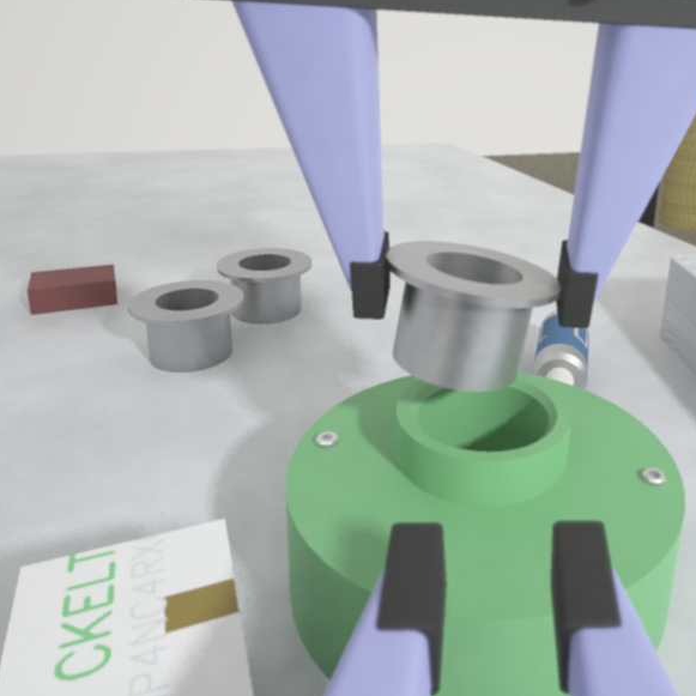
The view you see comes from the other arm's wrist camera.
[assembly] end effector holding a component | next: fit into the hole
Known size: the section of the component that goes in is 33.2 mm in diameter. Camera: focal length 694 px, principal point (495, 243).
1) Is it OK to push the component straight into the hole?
Not yet. Swing the component's top 8° left and 4° toward the camera, pivoting on its leading end. Move the component 8 mm right and 2 mm away from the camera. Then guide it straight in.
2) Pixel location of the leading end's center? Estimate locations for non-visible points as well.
(455, 361)
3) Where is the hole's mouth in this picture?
(484, 408)
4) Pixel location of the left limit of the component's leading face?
(392, 349)
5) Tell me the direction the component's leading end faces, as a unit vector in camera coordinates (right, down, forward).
[-0.20, 0.95, 0.23]
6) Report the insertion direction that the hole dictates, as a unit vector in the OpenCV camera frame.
[-0.06, 0.95, 0.30]
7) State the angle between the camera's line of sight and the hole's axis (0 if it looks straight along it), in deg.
59°
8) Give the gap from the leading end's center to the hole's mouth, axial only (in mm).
15 mm
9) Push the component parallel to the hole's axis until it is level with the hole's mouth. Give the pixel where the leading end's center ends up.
(453, 410)
